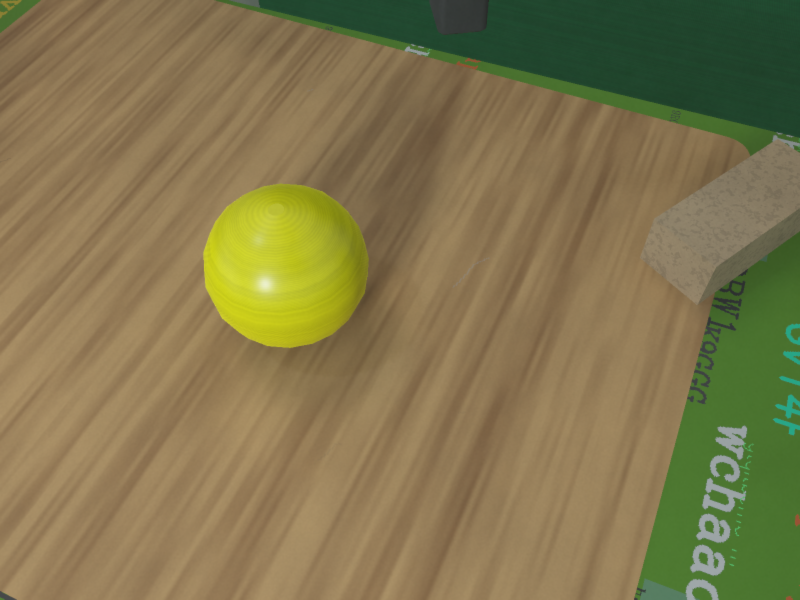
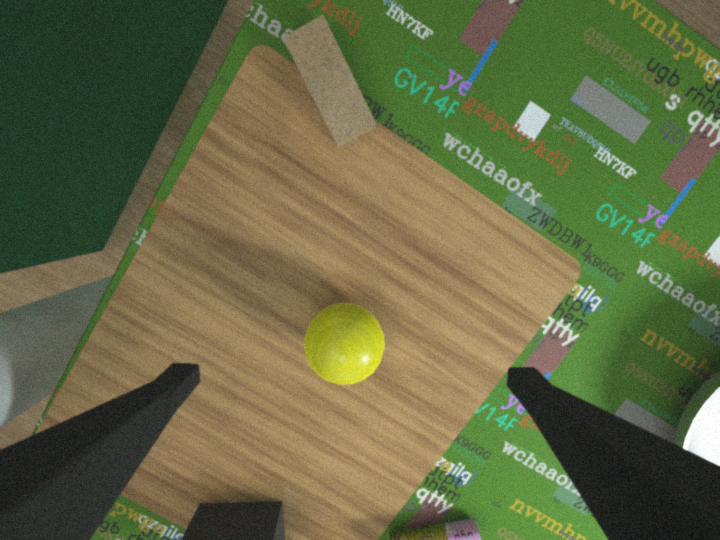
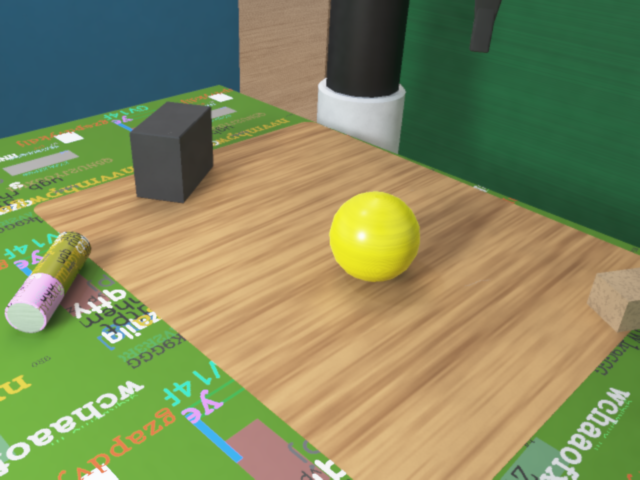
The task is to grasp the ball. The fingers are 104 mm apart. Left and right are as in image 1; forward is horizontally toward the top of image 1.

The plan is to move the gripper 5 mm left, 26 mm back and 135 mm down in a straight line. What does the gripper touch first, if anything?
Nothing
